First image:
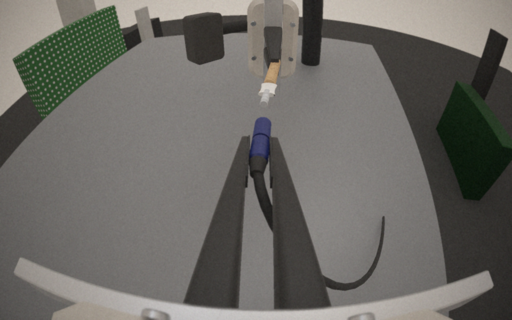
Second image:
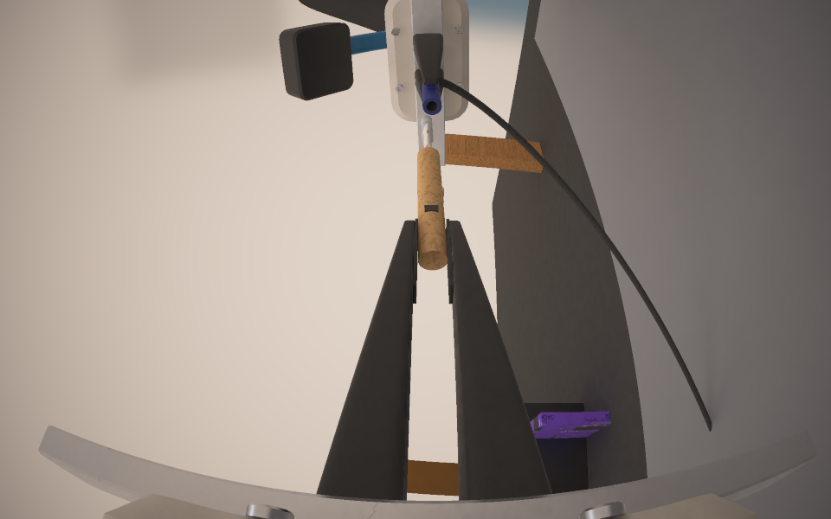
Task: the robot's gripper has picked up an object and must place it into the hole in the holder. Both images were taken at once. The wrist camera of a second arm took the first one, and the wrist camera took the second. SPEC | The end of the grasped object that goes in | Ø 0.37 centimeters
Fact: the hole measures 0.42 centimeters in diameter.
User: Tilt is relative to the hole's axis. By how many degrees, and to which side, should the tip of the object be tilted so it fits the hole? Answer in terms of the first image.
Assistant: 4° to the right
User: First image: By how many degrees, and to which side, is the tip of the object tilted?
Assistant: 4° to the left
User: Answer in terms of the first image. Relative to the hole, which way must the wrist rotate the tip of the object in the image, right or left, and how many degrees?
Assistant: Right, 4 degrees
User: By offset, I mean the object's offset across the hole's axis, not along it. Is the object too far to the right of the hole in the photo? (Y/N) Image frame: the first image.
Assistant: N
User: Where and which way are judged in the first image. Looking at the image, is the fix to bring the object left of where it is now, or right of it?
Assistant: The fix is to bring it right.
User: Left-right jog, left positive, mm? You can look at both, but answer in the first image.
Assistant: -1.0 mm
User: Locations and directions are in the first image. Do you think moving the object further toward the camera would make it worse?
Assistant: Yes
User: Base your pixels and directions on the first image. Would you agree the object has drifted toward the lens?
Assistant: Yes
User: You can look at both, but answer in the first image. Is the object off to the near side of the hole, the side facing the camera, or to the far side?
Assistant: near
